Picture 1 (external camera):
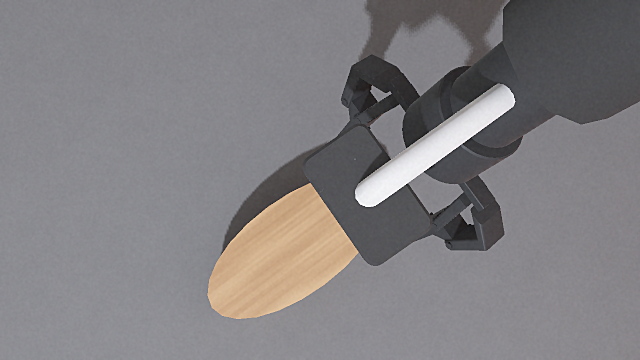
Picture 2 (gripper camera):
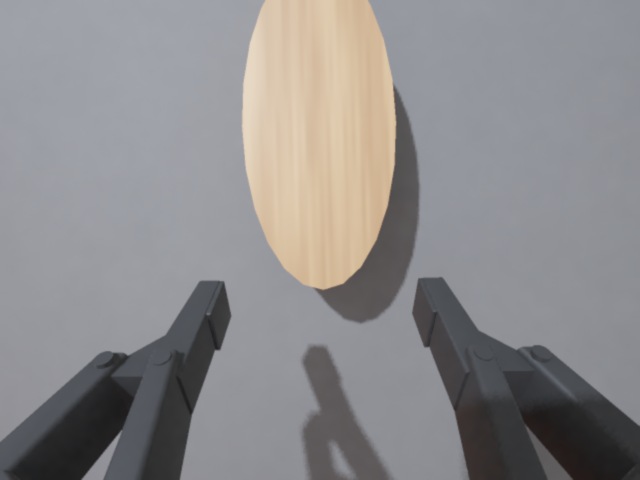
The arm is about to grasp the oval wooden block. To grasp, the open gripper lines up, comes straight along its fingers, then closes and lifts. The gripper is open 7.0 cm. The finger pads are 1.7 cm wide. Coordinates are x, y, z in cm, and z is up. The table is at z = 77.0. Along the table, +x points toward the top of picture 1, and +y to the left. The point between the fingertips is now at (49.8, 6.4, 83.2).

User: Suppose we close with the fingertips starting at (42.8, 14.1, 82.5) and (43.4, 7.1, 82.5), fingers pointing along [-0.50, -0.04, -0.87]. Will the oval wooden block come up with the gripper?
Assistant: No
